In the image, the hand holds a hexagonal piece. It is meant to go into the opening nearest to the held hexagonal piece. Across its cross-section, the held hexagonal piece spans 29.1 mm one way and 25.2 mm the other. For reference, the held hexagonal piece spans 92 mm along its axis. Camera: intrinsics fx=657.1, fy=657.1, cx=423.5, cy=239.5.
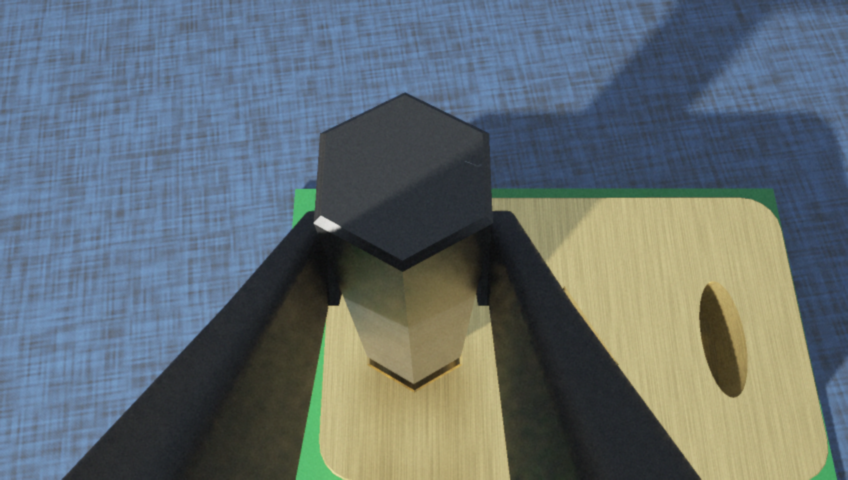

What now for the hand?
It's lined up and straight, so slide it straight in.
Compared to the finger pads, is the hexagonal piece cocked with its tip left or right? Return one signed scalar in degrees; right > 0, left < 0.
0
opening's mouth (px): [414, 337]
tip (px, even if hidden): [414, 330]
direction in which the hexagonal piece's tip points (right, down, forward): [0.00, 0.37, 0.93]
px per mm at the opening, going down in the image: 3.5
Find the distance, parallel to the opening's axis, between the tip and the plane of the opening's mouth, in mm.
Hard to tell from nearly end-on: probably 0 to 20 mm. A look from the side would help.
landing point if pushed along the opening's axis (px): [414, 337]
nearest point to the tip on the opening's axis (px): [414, 331]
